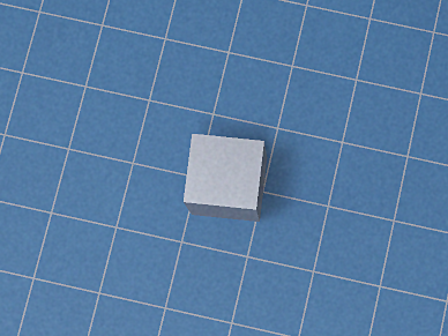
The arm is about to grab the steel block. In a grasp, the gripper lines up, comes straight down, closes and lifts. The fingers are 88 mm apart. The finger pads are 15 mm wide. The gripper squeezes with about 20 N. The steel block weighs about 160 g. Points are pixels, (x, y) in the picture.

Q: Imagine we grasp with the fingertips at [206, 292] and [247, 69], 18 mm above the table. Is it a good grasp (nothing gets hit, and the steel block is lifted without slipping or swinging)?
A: Yes
